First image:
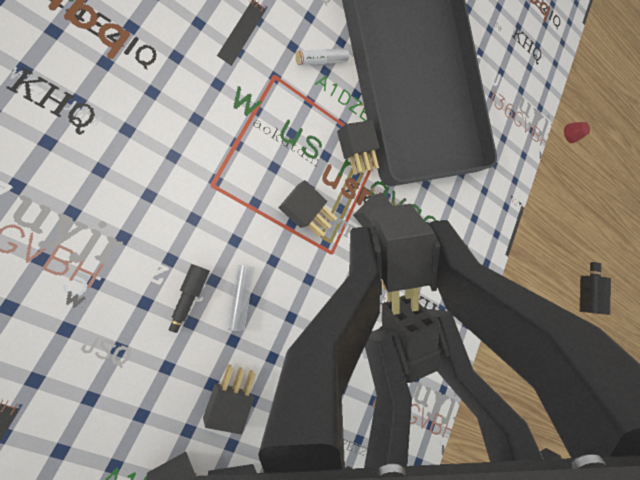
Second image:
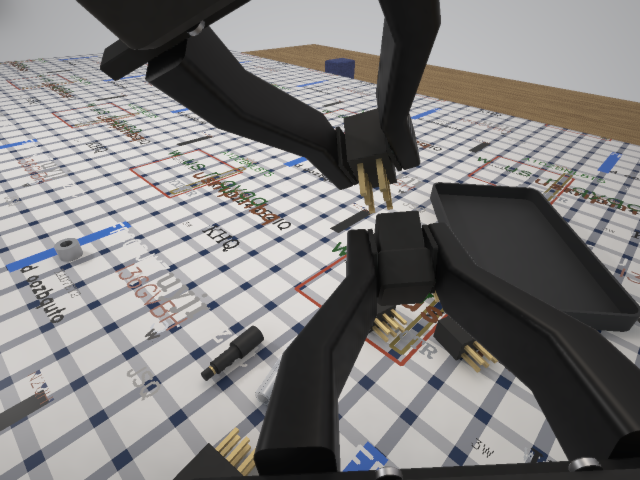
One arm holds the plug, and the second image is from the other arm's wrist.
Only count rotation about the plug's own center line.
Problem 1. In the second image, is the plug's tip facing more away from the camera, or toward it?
toward
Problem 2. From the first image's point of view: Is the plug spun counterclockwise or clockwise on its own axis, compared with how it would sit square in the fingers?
counterclockwise
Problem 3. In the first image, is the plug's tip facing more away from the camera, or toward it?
away
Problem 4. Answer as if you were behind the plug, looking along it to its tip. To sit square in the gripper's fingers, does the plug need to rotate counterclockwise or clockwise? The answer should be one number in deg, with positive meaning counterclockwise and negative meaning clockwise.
-8
